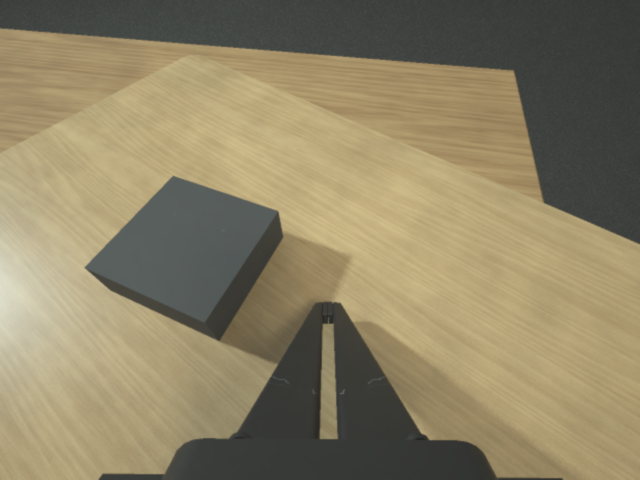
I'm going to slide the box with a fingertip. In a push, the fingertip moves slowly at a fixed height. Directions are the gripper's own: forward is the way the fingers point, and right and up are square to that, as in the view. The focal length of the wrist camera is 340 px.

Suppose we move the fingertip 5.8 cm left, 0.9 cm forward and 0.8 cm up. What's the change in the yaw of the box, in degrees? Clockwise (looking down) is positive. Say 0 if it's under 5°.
12
